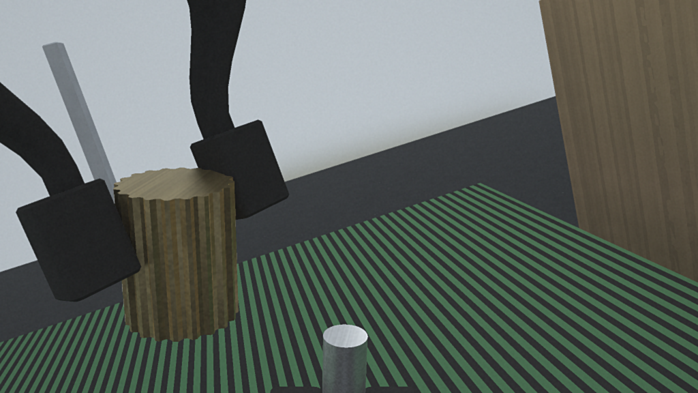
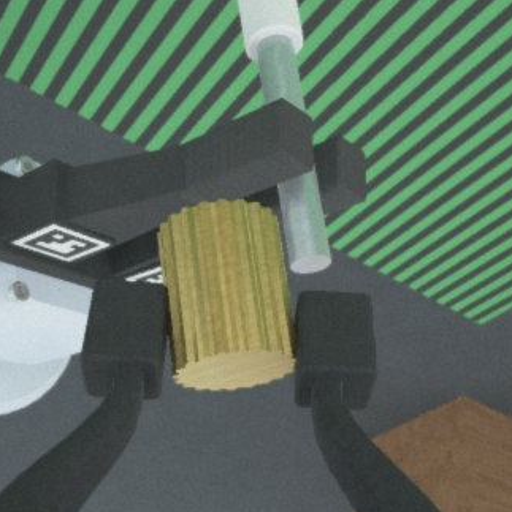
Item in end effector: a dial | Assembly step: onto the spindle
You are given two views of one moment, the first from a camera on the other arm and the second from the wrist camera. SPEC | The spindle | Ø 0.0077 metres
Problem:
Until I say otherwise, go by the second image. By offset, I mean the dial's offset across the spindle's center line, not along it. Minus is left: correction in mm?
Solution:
14.8 mm

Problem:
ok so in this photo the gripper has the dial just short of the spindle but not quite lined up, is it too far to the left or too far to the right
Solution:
too far to the left

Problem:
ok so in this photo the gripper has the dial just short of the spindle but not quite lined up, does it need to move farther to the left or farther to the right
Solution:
farther to the right

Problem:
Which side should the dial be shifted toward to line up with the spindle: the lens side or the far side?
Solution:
the far side

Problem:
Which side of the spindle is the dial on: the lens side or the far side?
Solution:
the lens side
